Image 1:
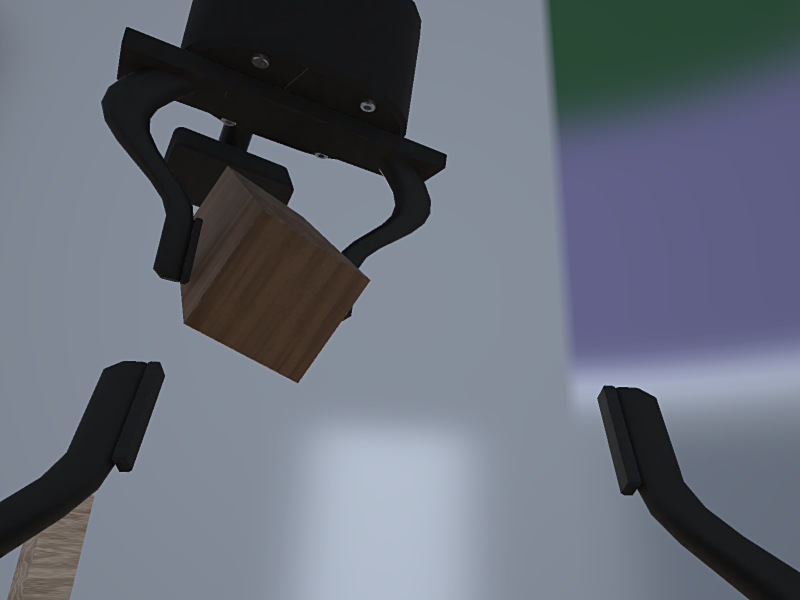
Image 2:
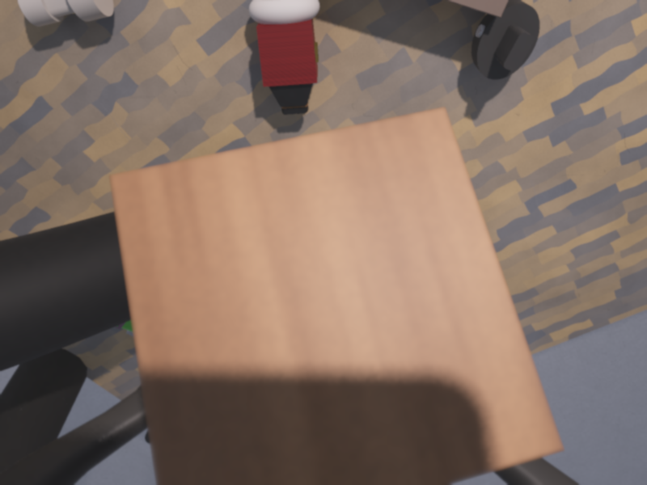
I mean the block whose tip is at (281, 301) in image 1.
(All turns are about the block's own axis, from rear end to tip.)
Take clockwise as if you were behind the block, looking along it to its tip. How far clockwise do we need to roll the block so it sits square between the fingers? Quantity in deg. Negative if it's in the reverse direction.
17
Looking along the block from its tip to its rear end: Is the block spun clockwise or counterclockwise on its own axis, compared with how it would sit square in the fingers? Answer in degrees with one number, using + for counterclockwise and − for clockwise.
-17
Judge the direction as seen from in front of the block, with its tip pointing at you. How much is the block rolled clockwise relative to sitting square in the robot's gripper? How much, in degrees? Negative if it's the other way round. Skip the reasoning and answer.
17
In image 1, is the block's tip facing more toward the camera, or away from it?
toward
